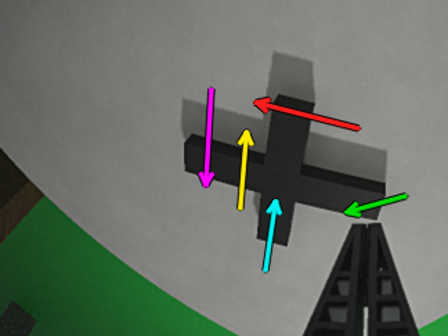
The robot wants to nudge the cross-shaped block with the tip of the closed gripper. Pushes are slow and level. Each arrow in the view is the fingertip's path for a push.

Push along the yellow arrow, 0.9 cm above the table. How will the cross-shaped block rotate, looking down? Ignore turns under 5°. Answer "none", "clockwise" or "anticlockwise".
clockwise
